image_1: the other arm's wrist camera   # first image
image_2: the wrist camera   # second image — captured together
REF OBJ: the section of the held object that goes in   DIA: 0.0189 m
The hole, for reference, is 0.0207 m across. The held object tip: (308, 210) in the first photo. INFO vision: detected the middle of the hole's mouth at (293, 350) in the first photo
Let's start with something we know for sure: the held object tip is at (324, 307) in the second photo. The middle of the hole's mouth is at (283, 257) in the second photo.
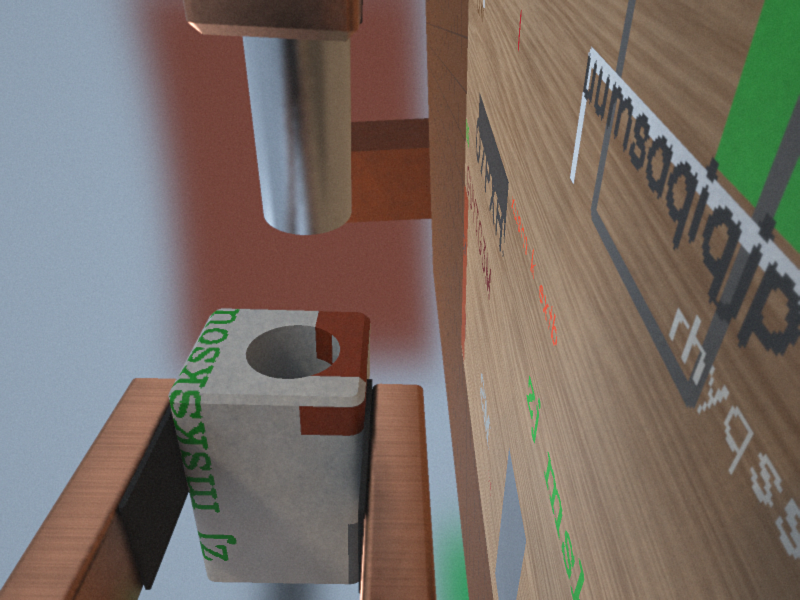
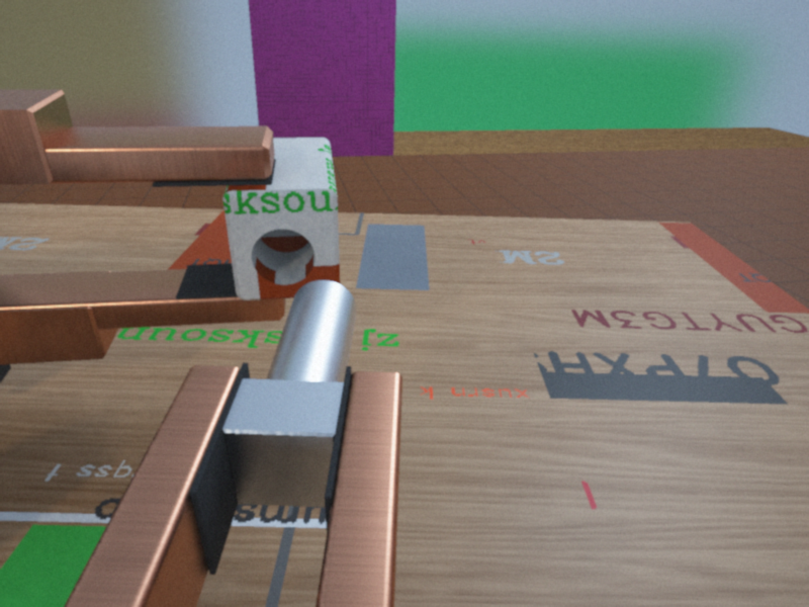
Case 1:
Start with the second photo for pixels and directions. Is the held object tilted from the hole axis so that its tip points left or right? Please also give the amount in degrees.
right, 10°
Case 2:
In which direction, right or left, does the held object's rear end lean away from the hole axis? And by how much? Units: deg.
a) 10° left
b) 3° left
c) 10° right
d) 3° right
a
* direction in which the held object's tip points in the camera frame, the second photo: [0.02, -0.53, 0.85]
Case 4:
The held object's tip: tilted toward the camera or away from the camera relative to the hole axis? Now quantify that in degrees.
toward, 1°
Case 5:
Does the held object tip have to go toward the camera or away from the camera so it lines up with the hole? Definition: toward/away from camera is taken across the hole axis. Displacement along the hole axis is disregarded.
toward
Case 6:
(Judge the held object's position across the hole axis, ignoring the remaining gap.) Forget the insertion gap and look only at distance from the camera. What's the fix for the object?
Move it toward the camera.
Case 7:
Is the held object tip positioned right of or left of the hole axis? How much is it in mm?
right, 13 mm
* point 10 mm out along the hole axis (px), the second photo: (282, 272)
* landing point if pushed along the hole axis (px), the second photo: (322, 263)
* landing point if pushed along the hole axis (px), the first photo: (313, 320)
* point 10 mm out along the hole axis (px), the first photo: (290, 311)
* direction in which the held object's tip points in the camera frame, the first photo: [-0.05, 0.77, 0.64]
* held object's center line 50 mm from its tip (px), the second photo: (294, 429)
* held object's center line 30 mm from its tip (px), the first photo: (299, 69)
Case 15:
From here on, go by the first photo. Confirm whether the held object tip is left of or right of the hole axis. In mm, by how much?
right, 5 mm
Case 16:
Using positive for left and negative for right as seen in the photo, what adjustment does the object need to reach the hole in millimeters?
+5 mm
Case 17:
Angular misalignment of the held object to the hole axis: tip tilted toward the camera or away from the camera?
away
